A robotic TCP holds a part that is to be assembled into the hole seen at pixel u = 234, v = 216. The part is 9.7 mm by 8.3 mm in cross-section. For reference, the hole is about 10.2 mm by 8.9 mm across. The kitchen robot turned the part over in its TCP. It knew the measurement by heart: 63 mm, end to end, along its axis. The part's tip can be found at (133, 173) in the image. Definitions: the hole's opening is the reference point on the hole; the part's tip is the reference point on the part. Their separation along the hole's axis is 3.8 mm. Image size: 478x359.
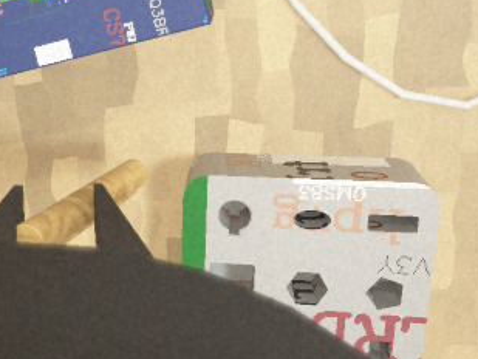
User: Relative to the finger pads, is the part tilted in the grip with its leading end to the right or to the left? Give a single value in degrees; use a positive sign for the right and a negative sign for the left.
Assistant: 25.3

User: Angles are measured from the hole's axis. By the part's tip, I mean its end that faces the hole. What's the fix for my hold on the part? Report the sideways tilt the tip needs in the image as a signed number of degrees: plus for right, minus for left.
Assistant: -13.8°

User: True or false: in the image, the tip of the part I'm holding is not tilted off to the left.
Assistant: True

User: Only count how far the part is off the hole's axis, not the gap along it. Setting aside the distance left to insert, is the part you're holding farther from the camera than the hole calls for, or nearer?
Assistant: Nearer

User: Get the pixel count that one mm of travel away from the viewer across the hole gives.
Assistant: 3.3

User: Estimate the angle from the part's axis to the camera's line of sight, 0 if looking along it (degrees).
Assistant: 25.3

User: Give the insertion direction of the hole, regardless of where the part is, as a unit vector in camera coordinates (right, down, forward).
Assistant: [0.21, -0.29, 0.93]

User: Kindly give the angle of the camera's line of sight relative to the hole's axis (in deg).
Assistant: 19.5

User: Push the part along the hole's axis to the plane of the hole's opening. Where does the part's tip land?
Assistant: (135, 169)
